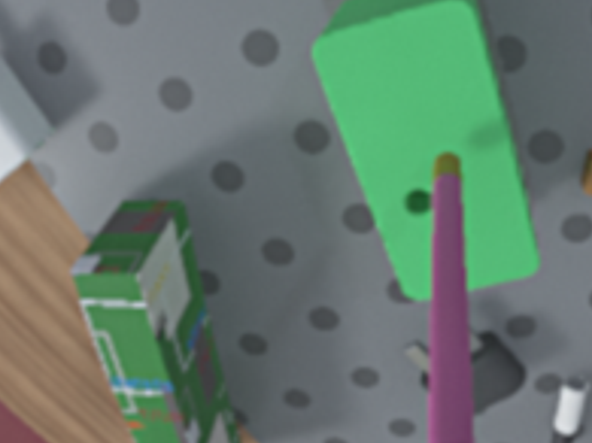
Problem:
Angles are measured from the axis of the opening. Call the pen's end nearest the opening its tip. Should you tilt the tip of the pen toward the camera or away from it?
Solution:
away

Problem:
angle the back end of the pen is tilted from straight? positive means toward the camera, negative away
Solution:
-3°

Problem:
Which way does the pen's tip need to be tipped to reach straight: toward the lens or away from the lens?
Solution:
Away from the lens, by 3°.

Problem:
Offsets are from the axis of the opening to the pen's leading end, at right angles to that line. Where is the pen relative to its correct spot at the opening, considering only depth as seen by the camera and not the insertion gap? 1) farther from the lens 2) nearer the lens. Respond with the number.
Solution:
2

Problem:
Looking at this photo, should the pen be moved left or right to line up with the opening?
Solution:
It should be moved left.

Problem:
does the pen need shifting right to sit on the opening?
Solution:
no

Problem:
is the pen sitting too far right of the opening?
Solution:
yes
